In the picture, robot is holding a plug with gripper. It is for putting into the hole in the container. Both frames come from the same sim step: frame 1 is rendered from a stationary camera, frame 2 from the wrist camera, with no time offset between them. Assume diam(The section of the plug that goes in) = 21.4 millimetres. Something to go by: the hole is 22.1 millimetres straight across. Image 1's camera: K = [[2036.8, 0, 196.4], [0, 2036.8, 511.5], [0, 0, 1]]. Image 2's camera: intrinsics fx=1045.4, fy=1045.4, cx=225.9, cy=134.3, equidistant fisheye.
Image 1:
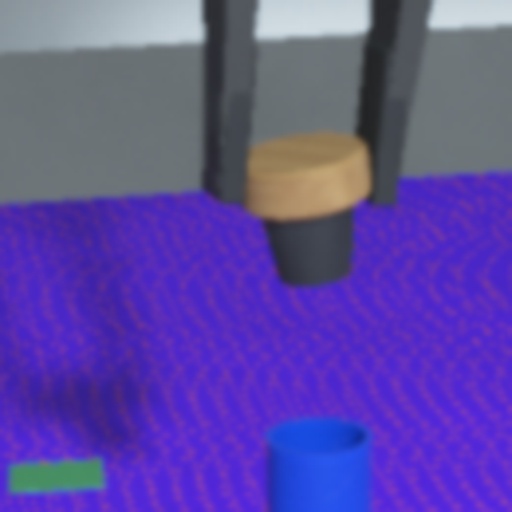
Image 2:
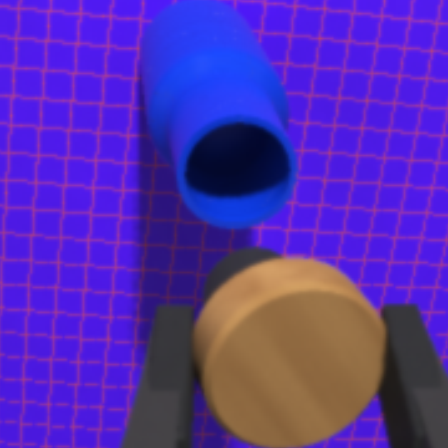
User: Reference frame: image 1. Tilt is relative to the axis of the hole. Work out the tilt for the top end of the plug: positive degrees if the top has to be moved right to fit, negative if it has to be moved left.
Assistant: +7°
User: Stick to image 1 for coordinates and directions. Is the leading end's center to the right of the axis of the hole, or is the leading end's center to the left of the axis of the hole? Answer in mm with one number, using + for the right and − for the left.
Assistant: -0.5
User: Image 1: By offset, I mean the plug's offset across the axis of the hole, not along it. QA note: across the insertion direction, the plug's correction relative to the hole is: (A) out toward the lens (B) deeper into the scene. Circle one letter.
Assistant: A
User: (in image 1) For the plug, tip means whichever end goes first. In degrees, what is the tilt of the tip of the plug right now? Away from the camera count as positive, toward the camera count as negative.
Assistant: +4°
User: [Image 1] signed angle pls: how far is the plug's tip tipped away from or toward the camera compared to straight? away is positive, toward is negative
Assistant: +4°
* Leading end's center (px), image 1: [315, 273]
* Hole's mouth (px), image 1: [318, 435]
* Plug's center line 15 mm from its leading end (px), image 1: [307, 212]
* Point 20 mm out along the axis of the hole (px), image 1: [318, 354]
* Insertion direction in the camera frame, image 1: [0.03, 0.92, 0.39]
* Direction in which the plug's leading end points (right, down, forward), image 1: [0.15, 0.88, 0.45]
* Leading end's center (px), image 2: [250, 291]
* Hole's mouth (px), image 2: [237, 173]
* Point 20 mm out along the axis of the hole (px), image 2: [250, 211]
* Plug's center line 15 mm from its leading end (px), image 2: [274, 330]
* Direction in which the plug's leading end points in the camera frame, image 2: [-0.24, -0.29, 0.92]
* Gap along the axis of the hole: 36.7 mm
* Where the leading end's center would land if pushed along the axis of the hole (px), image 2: [226, 210]
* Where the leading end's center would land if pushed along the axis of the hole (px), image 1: [316, 422]
